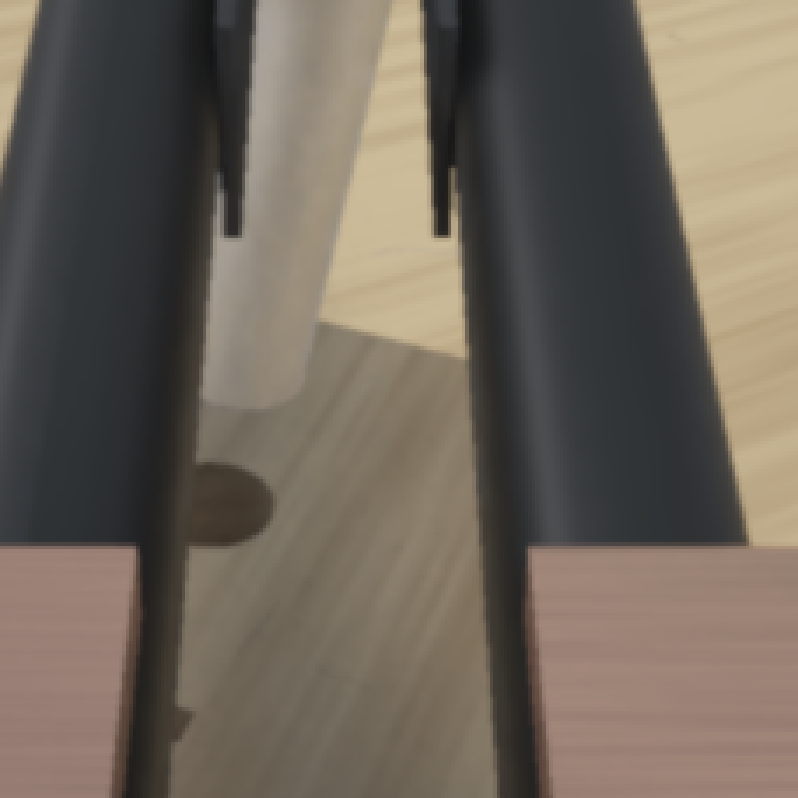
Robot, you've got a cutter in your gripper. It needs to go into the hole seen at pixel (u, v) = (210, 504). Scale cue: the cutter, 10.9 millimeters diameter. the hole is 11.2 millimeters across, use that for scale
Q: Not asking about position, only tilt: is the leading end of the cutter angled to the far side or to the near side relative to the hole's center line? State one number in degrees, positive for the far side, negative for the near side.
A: 0
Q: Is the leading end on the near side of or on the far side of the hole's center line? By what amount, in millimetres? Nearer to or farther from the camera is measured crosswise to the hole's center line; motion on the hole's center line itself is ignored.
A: 10.7 mm to the near side
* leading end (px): [233, 376]
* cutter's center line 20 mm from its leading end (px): [280, 159]
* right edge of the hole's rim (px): [274, 506]
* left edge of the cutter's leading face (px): [178, 368]
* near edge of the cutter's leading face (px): [232, 411]
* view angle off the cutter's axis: 54°
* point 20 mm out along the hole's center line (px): [217, 313]
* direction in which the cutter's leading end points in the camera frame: [-0.20, 0.90, 0.39]
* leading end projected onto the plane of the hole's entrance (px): [224, 591]
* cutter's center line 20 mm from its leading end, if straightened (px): [242, 156]
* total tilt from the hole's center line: 8°
